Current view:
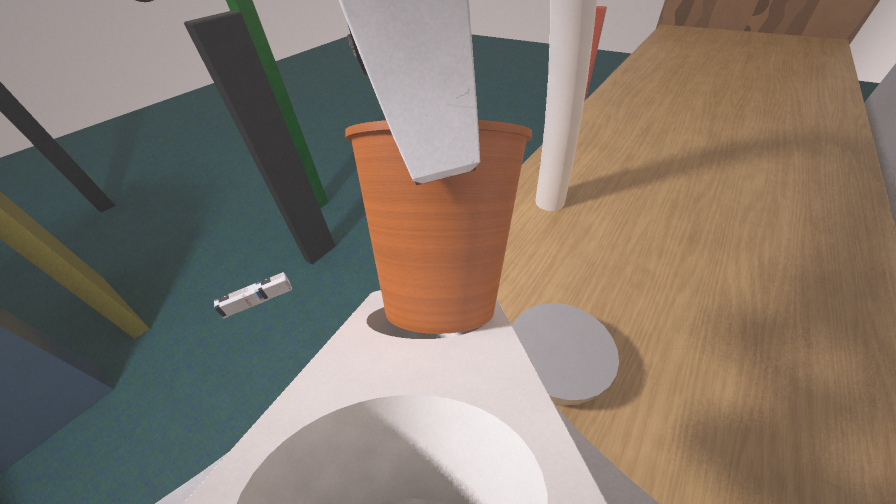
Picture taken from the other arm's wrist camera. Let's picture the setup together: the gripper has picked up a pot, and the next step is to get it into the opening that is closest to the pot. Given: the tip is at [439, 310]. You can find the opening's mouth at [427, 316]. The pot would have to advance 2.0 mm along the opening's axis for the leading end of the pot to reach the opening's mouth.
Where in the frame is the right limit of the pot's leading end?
[492, 309]

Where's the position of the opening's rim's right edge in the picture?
[486, 315]

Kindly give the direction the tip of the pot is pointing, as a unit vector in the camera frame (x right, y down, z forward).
[0.00, 0.98, 0.21]

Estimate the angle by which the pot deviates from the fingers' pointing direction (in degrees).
15°

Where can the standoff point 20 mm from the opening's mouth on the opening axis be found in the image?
[426, 257]

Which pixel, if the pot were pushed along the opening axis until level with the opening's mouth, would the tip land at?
[439, 316]

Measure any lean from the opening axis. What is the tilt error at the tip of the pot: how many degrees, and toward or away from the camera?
5° away from the camera

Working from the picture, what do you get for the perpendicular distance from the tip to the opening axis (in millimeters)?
4.2 mm
